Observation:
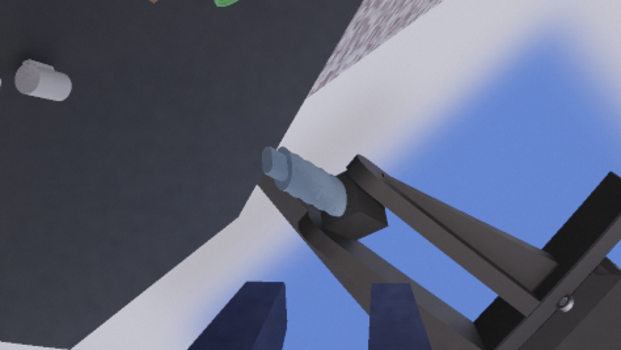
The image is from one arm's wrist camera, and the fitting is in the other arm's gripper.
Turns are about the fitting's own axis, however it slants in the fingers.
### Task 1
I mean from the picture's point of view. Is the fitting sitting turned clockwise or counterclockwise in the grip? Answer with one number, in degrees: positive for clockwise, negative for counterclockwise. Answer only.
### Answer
27

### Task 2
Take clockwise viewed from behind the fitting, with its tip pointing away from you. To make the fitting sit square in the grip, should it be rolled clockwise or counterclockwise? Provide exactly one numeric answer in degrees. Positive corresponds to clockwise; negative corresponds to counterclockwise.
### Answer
27
